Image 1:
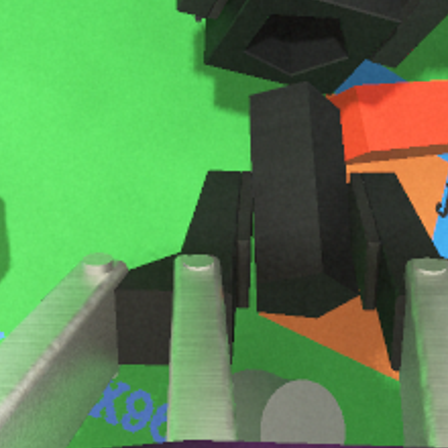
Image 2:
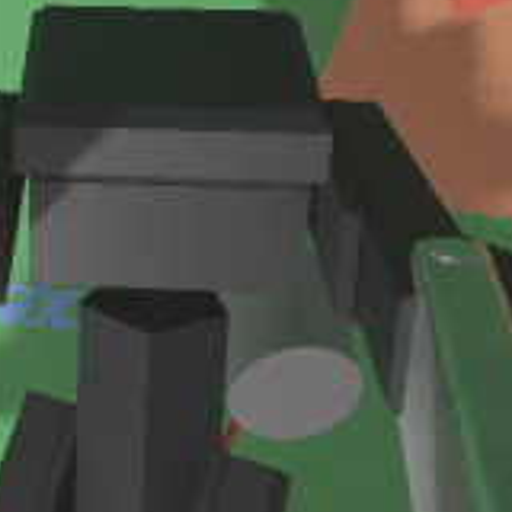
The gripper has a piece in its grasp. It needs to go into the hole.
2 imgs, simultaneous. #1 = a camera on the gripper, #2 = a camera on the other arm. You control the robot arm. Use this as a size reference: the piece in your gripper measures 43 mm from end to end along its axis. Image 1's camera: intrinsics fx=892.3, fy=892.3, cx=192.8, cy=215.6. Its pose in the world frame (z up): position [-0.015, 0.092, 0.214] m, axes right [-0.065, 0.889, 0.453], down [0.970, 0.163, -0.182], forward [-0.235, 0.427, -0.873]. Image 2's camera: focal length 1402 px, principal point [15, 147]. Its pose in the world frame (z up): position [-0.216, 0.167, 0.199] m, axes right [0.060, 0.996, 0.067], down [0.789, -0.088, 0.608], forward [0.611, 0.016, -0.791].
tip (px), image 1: [289, 111]
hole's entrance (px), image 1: [298, 44]
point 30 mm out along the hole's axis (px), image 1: [299, 168]
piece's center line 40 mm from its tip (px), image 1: [301, 281]
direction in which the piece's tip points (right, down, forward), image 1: [0.00, -0.86, 0.50]
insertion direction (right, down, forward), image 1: [0.04, -0.91, 0.42]
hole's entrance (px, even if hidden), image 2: [160, 225]
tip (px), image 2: [155, 297]
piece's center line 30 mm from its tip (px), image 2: [148, 484]
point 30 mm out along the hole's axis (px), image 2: [150, 413]
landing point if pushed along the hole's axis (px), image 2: [160, 207]
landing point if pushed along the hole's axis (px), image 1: [289, 56]
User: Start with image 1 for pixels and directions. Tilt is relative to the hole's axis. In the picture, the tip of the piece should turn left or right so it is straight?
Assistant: right
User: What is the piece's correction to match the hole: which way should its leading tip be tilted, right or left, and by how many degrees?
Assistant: Right, 3 degrees
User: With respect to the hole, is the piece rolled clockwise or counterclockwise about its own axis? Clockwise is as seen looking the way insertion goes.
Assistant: counterclockwise
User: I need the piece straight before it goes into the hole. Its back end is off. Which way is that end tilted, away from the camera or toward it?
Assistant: Toward the camera.
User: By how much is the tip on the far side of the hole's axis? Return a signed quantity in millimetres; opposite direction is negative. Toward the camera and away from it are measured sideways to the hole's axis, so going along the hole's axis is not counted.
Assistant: 4.2
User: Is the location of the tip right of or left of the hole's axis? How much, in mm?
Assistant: left, 2.0 mm
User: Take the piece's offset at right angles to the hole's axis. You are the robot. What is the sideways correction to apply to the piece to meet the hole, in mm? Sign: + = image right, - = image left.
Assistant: +2.0 mm
